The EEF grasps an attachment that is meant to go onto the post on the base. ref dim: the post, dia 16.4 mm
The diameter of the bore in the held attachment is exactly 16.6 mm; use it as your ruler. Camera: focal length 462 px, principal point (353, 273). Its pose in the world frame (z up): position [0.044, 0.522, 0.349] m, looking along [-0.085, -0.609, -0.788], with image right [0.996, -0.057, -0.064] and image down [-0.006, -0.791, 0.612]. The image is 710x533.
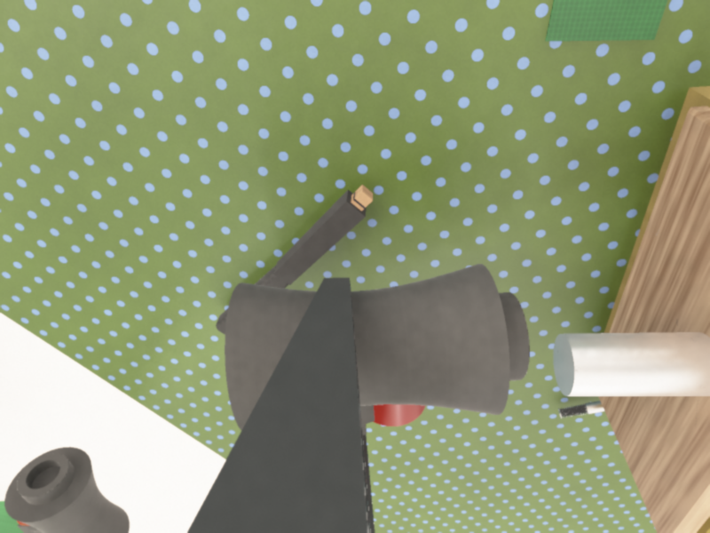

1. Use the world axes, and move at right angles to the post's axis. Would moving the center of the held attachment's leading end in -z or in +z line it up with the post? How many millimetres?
+z, 12 mm

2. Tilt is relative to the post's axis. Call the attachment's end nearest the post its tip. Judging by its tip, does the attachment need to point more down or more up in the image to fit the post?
down

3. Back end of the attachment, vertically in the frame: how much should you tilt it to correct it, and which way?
4°, up

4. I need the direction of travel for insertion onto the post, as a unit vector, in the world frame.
[1.00, 0.02, 0.00]

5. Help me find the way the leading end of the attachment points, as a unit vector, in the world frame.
[1.00, 0.02, -0.10]

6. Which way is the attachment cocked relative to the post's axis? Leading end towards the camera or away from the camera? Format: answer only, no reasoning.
away

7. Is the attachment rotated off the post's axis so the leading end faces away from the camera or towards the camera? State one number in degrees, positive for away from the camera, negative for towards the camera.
4

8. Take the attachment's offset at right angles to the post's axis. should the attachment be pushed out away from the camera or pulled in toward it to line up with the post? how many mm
pulled in toward the camera, 8 mm

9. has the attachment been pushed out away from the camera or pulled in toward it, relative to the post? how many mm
pushed out away from the camera, 8 mm

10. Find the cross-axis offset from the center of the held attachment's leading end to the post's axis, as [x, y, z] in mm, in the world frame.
[0.0, 0.7, 11.7]

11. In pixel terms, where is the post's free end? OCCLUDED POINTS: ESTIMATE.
(563, 364)

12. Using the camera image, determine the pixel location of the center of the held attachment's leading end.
(514, 335)

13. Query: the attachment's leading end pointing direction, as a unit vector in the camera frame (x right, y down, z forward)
[1.00, -0.08, -0.02]

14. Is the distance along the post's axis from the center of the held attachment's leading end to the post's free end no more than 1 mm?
no

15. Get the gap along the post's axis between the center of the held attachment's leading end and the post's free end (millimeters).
10 mm

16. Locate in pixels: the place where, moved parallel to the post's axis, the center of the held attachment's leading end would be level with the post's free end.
(550, 335)

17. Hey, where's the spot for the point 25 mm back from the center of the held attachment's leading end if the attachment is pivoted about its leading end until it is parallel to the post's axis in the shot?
(427, 336)

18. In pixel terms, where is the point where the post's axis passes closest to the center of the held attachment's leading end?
(523, 364)

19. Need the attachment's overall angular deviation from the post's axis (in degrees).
6°

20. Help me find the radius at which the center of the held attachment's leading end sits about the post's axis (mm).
12 mm
